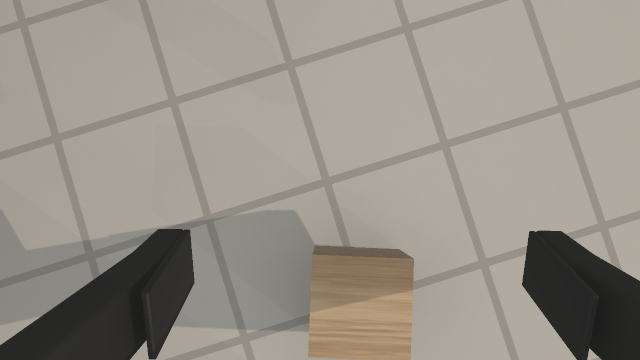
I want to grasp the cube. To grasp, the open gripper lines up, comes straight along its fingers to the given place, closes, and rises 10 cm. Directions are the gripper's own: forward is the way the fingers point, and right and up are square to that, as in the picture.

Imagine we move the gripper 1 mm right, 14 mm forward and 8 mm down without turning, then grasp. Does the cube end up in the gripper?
Yes

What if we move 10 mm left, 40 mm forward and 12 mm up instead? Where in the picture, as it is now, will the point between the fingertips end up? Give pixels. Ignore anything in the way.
(327, 181)

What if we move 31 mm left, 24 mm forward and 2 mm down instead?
(268, 231)

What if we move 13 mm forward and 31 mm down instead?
(354, 318)

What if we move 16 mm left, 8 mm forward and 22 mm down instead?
(308, 304)
